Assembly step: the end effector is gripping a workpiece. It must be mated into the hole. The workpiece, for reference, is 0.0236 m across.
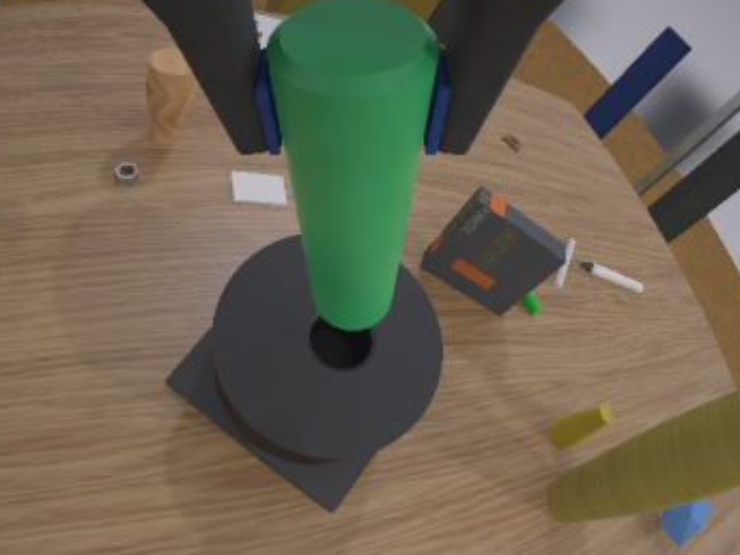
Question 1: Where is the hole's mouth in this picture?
(342, 337)
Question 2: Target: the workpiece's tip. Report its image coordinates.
(352, 295)
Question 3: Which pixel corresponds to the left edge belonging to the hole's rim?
(310, 334)
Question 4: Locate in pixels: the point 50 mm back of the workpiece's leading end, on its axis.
(352, 205)
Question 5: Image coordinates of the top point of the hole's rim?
(342, 307)
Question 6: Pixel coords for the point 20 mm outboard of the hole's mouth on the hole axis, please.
(356, 319)
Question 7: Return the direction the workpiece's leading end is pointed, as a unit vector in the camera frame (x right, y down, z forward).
[0.00, 0.21, 0.98]
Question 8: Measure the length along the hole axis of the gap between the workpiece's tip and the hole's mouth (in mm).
35 mm
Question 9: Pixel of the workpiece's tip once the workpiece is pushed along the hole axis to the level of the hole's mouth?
(328, 331)
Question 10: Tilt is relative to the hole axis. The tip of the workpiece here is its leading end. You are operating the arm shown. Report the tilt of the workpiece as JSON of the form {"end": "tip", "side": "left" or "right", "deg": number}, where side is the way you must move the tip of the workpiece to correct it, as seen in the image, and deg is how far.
{"end": "tip", "side": "left", "deg": 14.8}
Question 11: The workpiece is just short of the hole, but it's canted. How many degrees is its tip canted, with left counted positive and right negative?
-14.8°
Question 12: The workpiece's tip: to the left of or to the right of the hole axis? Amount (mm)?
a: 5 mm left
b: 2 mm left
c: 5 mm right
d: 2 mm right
a
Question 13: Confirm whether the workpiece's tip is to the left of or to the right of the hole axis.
Left
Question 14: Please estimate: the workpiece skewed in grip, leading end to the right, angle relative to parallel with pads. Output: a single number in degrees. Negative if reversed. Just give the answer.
0.0
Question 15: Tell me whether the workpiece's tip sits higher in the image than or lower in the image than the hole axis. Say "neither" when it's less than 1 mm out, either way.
Higher
